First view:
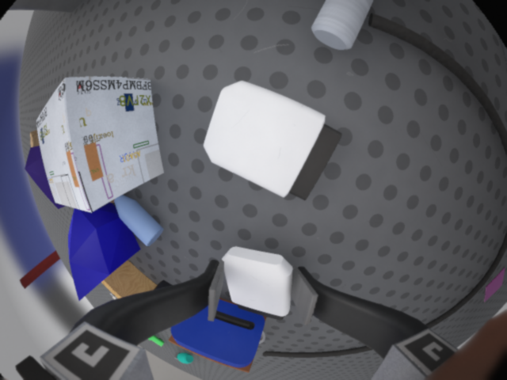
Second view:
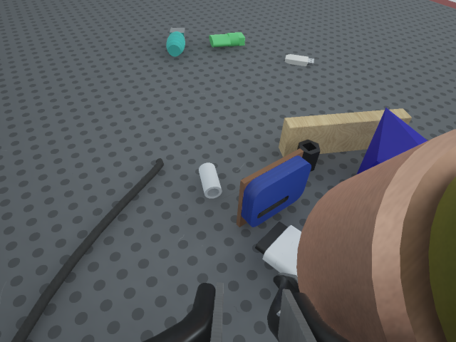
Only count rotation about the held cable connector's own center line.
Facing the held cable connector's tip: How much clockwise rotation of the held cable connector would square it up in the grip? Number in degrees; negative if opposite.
24.1
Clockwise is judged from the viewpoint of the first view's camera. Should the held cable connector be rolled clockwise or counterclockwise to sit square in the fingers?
counterclockwise
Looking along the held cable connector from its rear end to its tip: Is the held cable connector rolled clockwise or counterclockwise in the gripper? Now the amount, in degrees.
clockwise, 24.1°
